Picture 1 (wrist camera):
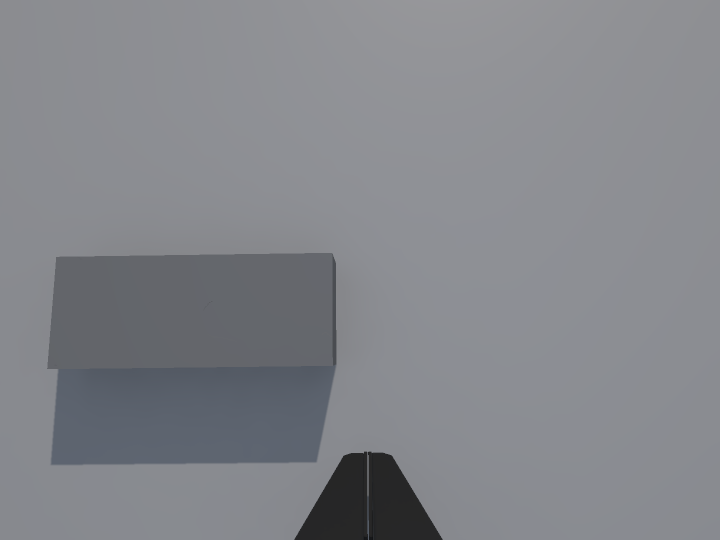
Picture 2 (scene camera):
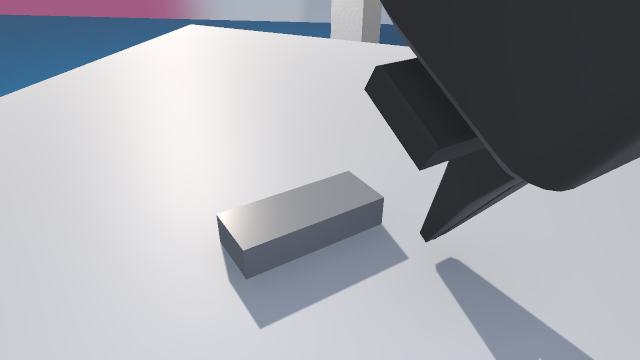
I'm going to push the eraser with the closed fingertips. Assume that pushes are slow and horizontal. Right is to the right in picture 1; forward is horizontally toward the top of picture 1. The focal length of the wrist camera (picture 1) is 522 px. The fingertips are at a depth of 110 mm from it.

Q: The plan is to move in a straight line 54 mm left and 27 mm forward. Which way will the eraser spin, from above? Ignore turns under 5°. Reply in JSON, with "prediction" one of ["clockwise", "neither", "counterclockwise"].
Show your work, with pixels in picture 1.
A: The push goes from (367, 459) to (121, 332).
In picture 1, it goes mostly left.
The center of mass is at (201, 312).
The push's line passes below the center of mass.
Pushing left, below the center of mass, turns it clockwise.
Answer: {"prediction": "clockwise"}
